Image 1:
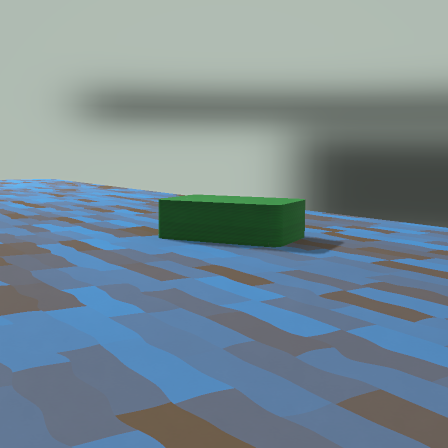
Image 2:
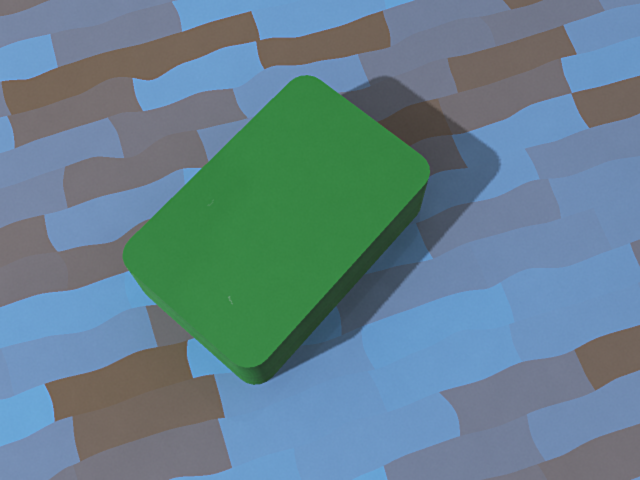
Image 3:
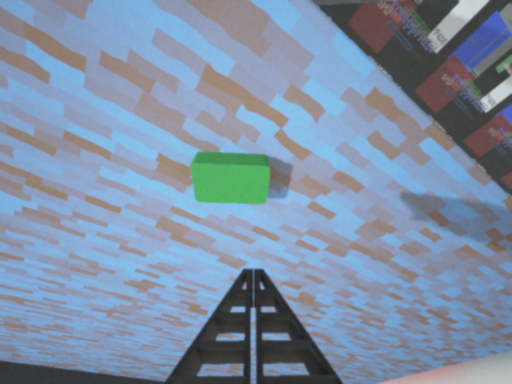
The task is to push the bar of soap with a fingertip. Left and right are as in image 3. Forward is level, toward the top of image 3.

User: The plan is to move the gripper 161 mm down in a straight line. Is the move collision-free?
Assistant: No.
